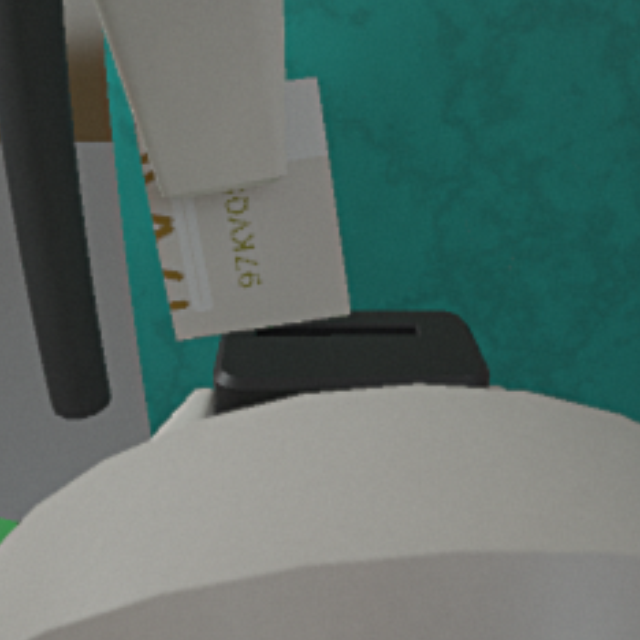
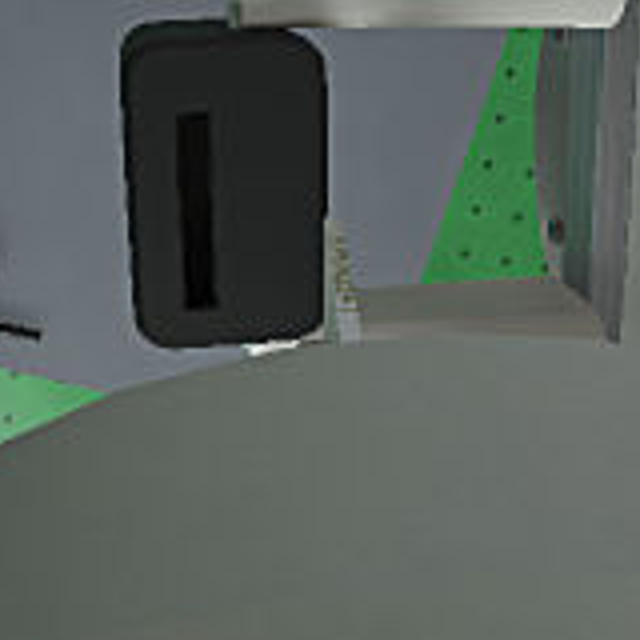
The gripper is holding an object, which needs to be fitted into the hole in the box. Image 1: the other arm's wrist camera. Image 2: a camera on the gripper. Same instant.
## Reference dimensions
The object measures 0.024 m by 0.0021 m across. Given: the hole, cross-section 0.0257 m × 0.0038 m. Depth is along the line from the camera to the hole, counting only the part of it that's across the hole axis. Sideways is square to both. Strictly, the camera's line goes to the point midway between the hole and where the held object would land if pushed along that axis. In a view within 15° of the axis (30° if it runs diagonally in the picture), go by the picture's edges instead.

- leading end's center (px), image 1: [263, 325]
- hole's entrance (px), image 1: [337, 329]
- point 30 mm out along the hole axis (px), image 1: [339, 143]
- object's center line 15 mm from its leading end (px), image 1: [244, 218]
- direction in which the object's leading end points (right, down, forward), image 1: [0.14, 0.92, 0.37]
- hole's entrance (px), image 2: [196, 212]
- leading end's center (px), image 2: [332, 305]
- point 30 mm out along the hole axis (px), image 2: [217, 283]
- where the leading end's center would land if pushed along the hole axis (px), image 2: [320, 286]
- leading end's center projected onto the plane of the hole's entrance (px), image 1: [265, 377]
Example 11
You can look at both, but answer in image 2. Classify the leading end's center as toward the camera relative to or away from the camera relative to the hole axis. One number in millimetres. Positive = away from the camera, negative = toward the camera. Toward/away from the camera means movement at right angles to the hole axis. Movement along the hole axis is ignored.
16.1
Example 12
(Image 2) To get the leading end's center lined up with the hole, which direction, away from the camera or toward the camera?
toward
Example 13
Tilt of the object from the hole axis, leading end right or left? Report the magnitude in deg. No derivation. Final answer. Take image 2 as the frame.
right, 10 deg
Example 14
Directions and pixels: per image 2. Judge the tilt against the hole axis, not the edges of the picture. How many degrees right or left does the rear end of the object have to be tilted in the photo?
10° right.
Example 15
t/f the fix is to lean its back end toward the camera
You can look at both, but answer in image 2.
true
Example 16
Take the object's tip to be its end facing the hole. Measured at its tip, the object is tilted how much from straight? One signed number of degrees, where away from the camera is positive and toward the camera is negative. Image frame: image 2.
-5°
